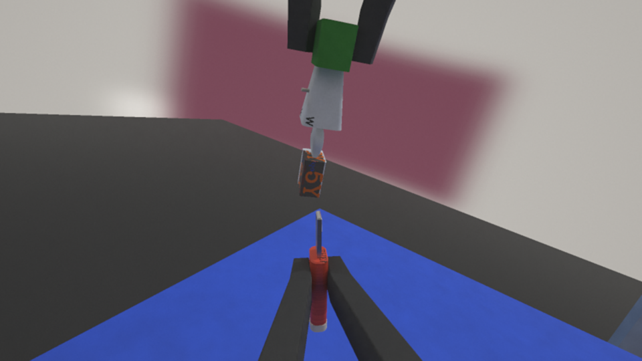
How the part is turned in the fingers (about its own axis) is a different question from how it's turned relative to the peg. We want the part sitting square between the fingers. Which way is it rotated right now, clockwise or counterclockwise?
Right now it's rotated counterclockwise, by 20.6°.
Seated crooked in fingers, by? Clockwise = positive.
-20.6°
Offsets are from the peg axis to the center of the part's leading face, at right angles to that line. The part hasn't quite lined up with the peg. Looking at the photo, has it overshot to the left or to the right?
It has overshot to the left.
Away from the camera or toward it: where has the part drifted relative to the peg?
Away from it
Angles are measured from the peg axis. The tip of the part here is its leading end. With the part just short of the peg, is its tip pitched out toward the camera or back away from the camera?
Back away from the camera
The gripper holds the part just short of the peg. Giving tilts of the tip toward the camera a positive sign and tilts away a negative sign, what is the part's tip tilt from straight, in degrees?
-5.0°
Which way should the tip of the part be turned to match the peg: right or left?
Right
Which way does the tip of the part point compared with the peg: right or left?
Left
